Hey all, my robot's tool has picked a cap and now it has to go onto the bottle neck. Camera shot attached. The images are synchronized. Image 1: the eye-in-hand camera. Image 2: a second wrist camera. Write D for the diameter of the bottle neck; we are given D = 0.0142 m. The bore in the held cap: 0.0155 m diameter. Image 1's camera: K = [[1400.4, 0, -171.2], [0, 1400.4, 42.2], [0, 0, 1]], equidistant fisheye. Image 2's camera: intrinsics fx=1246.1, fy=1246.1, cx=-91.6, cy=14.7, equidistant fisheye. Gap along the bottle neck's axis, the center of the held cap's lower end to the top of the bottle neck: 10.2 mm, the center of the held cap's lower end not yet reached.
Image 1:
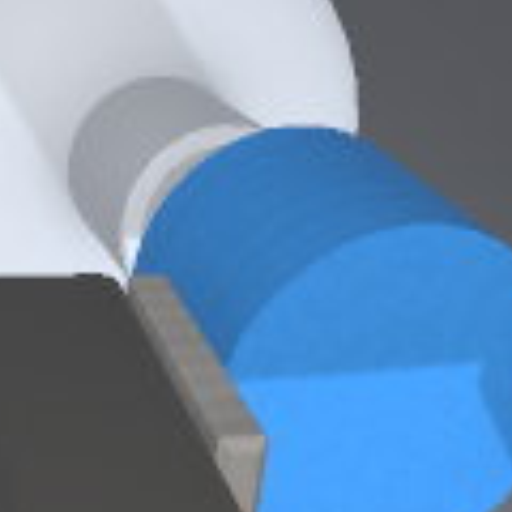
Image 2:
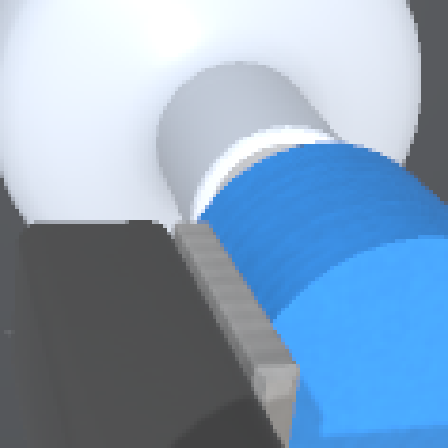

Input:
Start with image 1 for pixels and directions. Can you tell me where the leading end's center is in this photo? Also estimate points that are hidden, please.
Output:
(283, 278)
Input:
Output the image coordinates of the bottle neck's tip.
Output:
(224, 229)
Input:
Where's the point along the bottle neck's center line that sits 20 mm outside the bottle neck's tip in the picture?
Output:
(337, 337)
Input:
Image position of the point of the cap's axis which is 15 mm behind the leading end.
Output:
(376, 386)
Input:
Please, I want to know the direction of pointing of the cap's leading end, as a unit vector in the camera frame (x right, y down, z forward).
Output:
[-0.02, -0.22, 0.98]
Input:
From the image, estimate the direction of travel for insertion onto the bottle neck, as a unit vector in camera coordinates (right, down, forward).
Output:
[-0.05, -0.17, 0.98]
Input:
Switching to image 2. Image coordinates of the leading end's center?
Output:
(311, 275)
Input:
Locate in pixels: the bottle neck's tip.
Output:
(282, 215)
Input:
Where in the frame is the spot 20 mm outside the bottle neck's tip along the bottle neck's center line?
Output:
(359, 343)
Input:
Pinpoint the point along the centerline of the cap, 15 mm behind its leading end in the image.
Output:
(385, 376)
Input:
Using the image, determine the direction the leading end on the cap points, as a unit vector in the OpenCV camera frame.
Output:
[0.01, -0.20, 0.98]
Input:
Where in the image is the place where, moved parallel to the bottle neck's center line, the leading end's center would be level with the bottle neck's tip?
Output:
(276, 215)
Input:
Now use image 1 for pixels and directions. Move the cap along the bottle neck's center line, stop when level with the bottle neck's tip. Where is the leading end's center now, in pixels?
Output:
(230, 228)
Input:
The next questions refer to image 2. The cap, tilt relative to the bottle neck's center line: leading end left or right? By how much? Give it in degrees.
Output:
Left, 1°
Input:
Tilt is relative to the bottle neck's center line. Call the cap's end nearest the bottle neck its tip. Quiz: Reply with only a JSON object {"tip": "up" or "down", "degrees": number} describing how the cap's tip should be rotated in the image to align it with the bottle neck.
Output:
{"tip": "up", "degrees": 3}
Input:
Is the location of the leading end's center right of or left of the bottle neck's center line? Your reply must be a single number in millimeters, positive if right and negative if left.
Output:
-0.5
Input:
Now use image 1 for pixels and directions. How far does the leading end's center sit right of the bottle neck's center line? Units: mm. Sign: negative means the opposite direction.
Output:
0.5
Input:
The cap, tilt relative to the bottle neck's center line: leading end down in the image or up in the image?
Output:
Up
